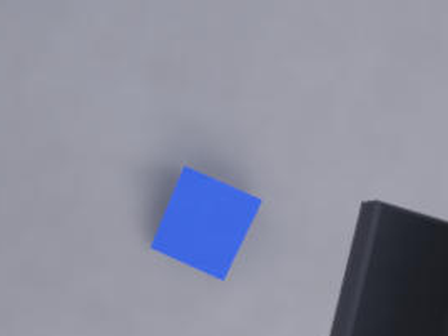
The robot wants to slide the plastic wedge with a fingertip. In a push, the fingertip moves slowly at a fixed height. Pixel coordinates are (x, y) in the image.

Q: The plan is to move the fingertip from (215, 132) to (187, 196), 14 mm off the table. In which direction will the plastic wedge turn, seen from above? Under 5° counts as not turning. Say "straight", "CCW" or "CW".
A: CCW
